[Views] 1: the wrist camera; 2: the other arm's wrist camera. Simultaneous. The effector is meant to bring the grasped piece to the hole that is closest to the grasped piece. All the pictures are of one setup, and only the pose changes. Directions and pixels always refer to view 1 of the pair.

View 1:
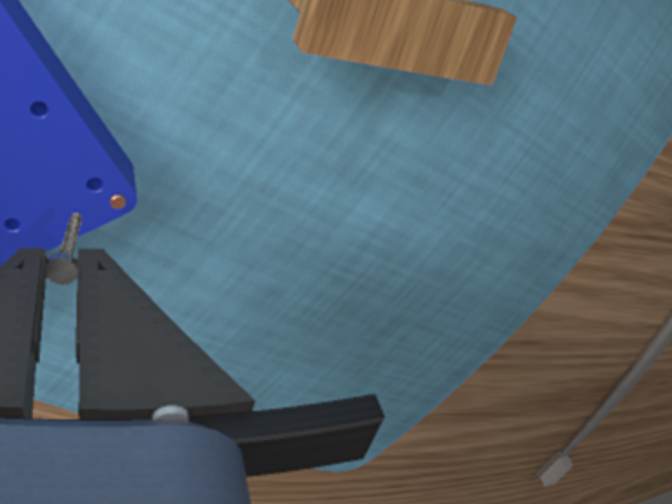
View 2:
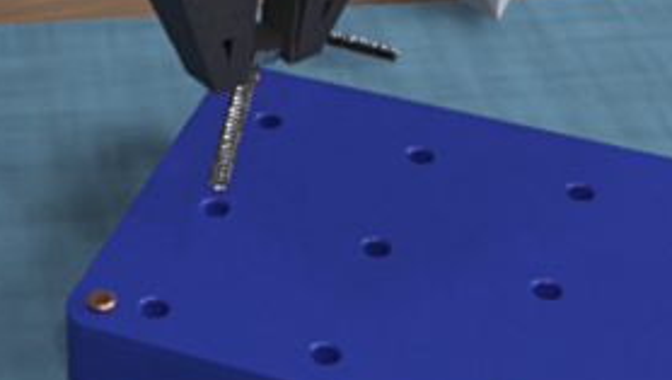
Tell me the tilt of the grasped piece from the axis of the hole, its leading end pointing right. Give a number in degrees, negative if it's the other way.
6.8

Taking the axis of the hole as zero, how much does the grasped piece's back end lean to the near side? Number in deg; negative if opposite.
6.5

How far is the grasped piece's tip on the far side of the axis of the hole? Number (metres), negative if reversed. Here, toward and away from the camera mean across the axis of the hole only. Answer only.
-0.0078
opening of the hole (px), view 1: (95, 185)
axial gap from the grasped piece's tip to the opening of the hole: 0.0255 m

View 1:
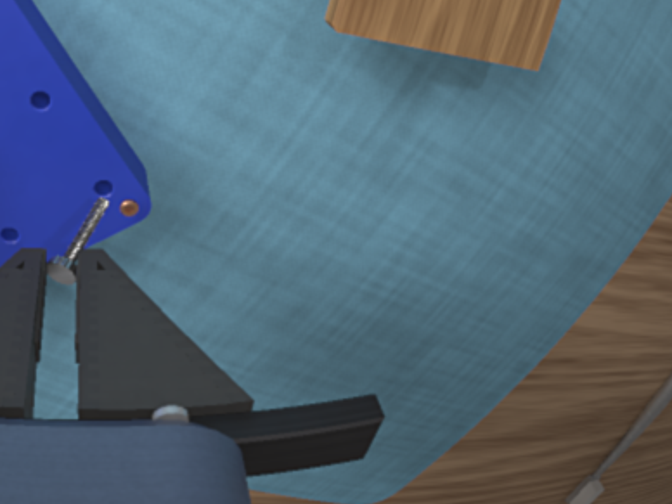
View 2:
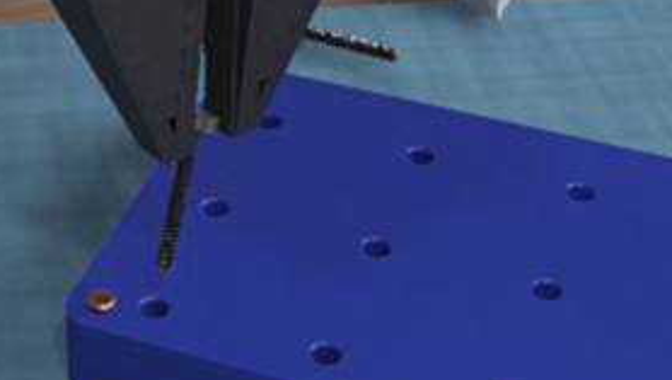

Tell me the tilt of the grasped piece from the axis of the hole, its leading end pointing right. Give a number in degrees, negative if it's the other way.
24.5

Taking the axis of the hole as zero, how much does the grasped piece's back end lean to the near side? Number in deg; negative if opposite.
-14.4

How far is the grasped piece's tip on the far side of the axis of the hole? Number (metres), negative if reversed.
-0.0020
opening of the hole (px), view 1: (103, 188)
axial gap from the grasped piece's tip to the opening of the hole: 0.0088 m
